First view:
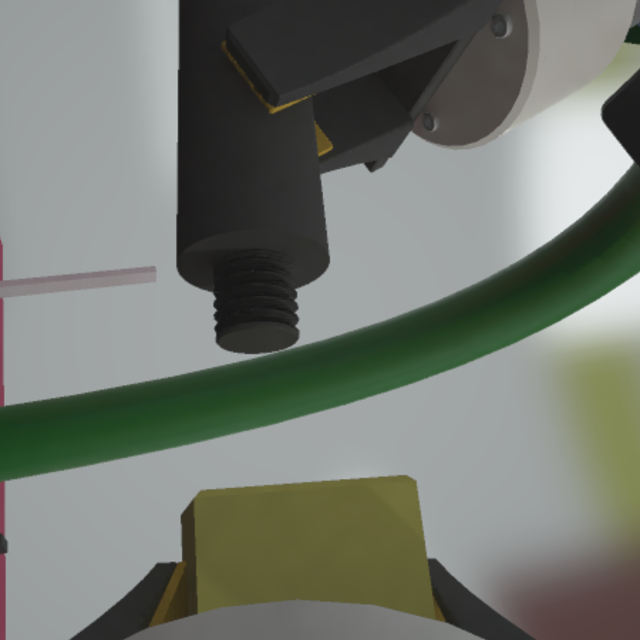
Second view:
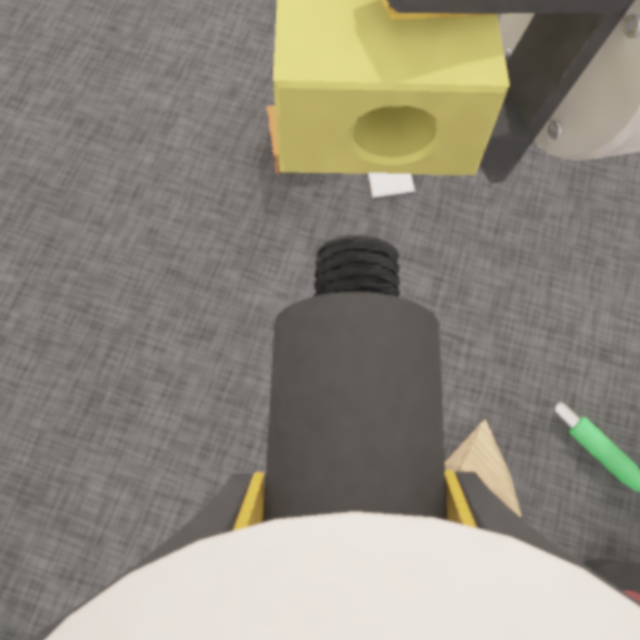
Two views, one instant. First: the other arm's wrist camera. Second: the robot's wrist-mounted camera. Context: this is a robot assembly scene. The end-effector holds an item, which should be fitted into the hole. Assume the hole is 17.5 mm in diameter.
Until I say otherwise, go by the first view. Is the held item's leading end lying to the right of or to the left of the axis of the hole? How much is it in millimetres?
Left, 1.5 mm
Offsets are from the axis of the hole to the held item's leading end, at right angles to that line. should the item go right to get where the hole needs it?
yes
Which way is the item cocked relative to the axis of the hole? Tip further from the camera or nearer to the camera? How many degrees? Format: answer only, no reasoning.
Nearer, 2 deg
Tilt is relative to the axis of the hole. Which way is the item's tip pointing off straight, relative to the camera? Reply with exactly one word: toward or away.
toward
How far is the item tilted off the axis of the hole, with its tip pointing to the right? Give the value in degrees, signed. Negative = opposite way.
-1
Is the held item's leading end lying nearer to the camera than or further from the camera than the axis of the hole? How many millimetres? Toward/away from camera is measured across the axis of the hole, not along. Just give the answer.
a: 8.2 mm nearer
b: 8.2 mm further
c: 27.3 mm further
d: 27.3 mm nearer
b
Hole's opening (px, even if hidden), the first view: (277, 493)
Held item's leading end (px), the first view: (257, 341)
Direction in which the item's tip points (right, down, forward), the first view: [0.07, 0.94, -0.34]
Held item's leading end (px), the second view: (357, 253)
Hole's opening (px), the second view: (394, 137)
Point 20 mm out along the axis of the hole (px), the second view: (399, 219)
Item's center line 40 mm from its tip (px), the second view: (355, 473)
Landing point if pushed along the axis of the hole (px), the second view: (354, 136)
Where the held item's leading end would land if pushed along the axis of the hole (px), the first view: (268, 497)
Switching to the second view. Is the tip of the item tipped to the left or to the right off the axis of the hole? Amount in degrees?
Right, 1 deg
